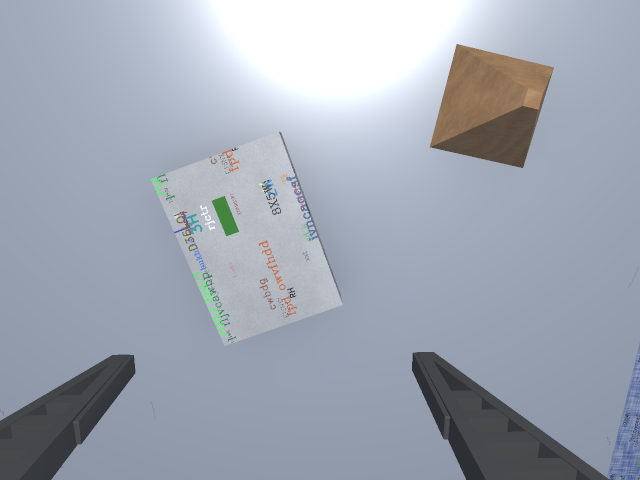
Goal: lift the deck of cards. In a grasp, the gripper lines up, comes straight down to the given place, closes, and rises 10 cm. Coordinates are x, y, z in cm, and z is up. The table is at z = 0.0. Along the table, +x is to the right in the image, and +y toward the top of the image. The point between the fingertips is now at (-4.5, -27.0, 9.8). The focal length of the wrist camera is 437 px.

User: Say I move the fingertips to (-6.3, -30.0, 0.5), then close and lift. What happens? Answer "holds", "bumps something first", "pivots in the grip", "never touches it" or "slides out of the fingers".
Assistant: slides out of the fingers

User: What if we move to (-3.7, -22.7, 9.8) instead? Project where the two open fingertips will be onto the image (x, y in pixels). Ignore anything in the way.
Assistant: (151, 212) and (449, 211)

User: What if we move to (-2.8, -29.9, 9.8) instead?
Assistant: (202, 452) and (464, 449)

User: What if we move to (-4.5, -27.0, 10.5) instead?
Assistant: (124, 377) and (418, 374)

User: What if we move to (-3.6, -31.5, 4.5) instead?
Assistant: (215, 400) and (401, 397)

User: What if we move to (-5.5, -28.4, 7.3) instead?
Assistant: (137, 367) and (365, 364)

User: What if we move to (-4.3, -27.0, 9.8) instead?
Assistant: (144, 363) and (420, 360)

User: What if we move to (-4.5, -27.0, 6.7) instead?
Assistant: (169, 320) and (392, 319)
